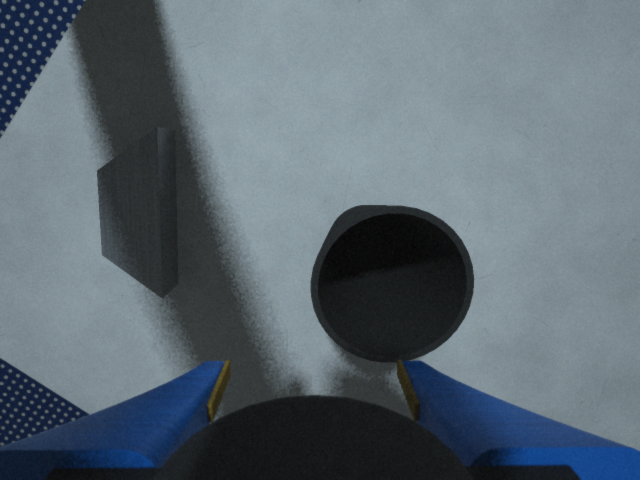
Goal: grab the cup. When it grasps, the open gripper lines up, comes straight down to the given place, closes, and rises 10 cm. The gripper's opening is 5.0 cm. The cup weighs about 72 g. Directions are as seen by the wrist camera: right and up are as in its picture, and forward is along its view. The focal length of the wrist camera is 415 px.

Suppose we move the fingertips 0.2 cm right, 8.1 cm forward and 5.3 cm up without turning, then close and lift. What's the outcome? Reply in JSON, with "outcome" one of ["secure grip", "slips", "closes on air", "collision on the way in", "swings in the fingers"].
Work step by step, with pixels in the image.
Open fingertips: (269, 210) and (370, 210)
Their height above the table: 8.6 cm
Way in: a finger hits the cup at (375, 215).
Answer: {"outcome": "collision on the way in"}

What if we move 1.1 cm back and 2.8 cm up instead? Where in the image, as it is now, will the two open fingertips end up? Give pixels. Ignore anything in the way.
(221, 277) and (404, 277)

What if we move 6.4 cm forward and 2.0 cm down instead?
(261, 367) and (370, 367)
